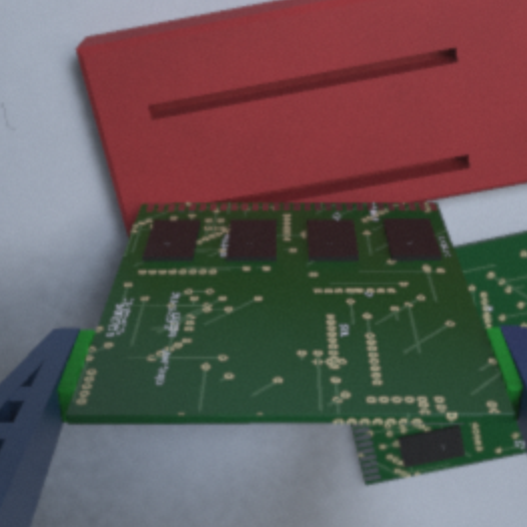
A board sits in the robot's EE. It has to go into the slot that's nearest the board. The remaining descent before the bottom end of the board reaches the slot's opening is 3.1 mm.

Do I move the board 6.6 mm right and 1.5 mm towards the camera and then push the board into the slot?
No. Tilt the board's rear end 2° towards the camera, pivoting on its leading end. Roll it 10° counterclockwise, as seen from its rear end. Then make that move, and guide it straight in.
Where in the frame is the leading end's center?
(289, 205)
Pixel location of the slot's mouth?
(321, 188)
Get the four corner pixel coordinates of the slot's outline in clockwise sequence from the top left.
(174, 208), (468, 154), (470, 168), (177, 222)
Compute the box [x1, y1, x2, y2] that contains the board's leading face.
[146, 201, 432, 210]
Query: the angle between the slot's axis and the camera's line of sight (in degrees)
21
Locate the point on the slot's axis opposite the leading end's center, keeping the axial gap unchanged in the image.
(322, 194)
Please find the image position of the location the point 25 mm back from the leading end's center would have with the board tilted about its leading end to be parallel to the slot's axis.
(294, 260)
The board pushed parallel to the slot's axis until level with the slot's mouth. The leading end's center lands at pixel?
(289, 200)
